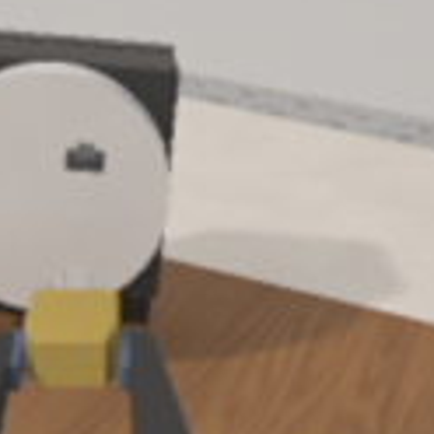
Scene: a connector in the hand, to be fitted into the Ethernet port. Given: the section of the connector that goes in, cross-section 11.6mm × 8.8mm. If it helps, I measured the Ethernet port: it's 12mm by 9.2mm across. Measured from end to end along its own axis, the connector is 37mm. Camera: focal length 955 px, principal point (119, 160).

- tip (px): (78, 287)
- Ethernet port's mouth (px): (84, 160)
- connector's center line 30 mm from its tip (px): (71, 347)
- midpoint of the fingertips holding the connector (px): (72, 341)
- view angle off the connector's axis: 22°
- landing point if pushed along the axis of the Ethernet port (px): (89, 181)
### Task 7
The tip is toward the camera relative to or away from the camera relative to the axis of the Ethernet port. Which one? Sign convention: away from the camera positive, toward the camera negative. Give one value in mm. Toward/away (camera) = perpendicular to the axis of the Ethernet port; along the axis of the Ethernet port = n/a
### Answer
6
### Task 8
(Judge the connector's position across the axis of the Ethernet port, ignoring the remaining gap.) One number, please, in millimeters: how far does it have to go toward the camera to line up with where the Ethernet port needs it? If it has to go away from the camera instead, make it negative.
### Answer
+6 mm
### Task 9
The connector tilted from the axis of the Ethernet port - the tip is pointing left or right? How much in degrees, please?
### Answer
0°
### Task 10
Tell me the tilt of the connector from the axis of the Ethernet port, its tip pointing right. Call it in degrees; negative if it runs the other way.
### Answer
0
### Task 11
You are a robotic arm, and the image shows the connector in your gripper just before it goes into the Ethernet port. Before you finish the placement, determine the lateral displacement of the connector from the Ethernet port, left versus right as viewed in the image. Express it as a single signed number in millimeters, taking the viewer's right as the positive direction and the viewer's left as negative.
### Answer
+2 mm
